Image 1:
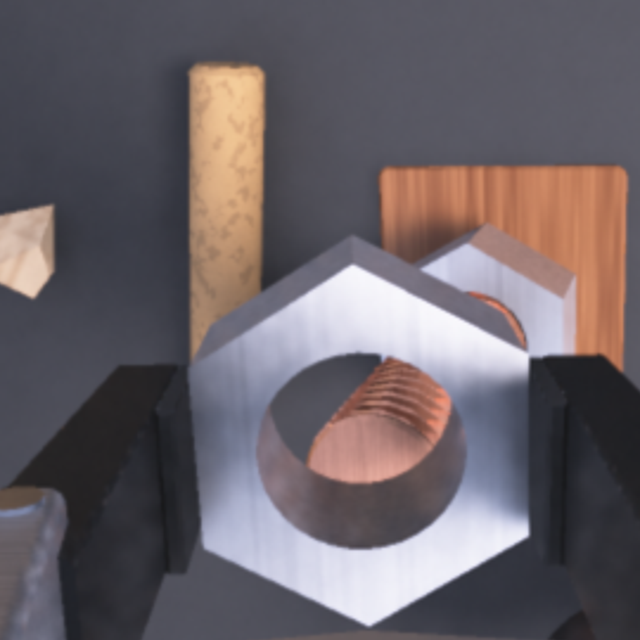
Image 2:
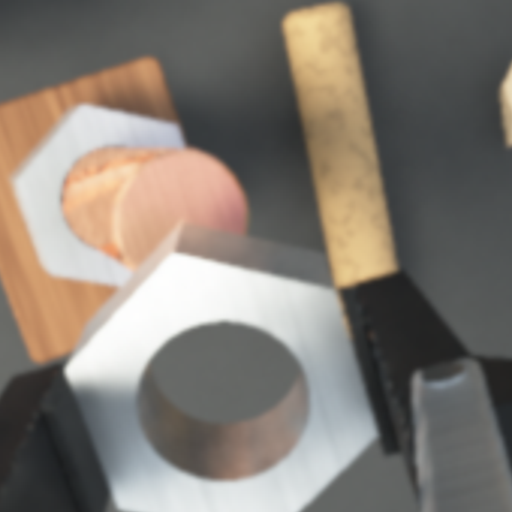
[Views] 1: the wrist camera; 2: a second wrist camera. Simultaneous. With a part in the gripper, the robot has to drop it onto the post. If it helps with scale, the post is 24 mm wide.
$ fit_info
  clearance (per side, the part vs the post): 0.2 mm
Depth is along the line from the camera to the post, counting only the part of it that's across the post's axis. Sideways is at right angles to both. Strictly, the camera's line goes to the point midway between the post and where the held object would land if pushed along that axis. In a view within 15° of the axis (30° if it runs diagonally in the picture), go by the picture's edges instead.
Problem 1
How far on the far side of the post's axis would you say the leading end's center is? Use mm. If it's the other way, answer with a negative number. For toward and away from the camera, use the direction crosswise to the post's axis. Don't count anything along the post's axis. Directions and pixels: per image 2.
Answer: 12.6

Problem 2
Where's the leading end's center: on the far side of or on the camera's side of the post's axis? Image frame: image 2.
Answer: Far side

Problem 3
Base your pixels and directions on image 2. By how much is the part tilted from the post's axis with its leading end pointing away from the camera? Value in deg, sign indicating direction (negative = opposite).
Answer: 11

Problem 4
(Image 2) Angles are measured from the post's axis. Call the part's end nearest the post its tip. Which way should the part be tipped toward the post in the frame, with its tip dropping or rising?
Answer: dropping

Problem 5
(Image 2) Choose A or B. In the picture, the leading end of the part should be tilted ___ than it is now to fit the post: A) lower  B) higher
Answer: A

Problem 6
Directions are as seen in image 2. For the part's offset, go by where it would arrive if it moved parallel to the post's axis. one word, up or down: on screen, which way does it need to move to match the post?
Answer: up

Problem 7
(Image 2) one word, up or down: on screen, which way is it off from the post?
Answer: down
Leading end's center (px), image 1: (360, 398)
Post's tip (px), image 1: (375, 486)
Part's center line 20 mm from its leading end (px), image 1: (361, 452)
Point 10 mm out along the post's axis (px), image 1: (354, 517)
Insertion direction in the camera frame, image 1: [0.33, -0.30, 0.89]
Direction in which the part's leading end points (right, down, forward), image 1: [0.02, -0.25, 0.97]
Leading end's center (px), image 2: (225, 352)
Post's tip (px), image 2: (183, 220)
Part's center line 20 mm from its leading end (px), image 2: (223, 401)
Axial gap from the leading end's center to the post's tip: 13.8 mm
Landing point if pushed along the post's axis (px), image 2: (203, 337)
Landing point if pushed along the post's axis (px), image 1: (388, 364)

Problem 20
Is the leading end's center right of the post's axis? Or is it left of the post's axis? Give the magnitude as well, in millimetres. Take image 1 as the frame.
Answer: Right, 1.8 mm
